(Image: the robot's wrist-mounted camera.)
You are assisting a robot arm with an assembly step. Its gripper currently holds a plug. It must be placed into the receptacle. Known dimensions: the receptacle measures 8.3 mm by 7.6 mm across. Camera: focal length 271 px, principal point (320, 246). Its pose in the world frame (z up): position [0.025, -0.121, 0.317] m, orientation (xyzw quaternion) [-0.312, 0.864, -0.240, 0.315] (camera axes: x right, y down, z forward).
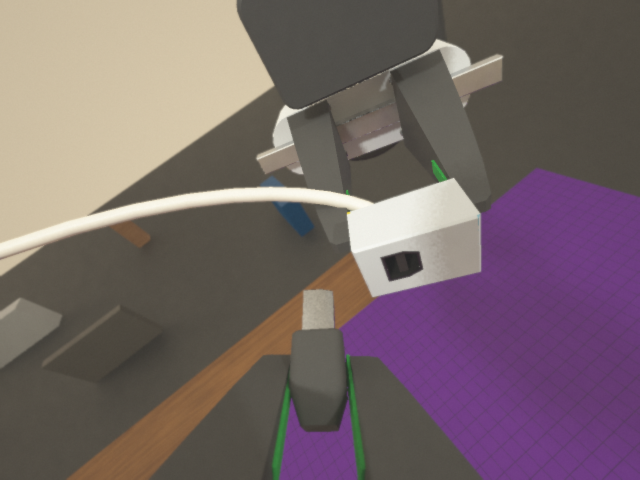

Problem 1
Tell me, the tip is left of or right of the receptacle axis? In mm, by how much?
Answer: left, 22.1 mm

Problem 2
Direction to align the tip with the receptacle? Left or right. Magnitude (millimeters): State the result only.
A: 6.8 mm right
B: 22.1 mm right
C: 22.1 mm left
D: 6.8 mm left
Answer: B

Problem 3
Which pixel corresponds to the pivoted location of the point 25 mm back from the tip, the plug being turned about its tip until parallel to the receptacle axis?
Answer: (319, 399)

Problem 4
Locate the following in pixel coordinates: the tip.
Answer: (319, 296)

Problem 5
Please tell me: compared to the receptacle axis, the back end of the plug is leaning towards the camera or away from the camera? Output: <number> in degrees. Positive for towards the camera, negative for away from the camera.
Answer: -6

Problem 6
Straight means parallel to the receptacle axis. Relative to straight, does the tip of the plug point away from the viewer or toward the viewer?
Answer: toward

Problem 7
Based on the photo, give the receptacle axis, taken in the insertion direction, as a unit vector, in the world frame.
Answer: [0.77, -0.63, -0.09]

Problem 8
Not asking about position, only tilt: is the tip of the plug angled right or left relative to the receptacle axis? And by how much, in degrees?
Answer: right, 1 degree

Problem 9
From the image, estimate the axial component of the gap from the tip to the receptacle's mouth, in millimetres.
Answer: 2.1 mm

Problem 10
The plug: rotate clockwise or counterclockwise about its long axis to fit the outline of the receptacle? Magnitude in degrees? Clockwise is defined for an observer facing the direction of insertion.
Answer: counterclockwise, 16 degrees

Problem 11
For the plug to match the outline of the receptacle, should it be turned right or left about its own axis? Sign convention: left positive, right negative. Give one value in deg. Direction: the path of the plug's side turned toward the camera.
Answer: 16

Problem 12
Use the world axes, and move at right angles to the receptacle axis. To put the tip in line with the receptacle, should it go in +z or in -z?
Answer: +z

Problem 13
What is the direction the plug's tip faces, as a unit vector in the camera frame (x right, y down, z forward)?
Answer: [-0.01, -0.75, 0.66]

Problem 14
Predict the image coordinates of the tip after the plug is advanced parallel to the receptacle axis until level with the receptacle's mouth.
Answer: (319, 290)

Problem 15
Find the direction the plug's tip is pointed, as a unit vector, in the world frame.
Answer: [0.75, -0.66, 0.01]

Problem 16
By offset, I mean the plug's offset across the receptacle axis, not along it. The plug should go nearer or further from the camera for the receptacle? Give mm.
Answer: Nearer, 6.0 mm.

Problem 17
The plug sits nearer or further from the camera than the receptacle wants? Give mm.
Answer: Further, 6.0 mm.

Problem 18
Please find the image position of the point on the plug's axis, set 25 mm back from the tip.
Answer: (320, 403)

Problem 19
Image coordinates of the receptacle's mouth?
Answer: (402, 265)
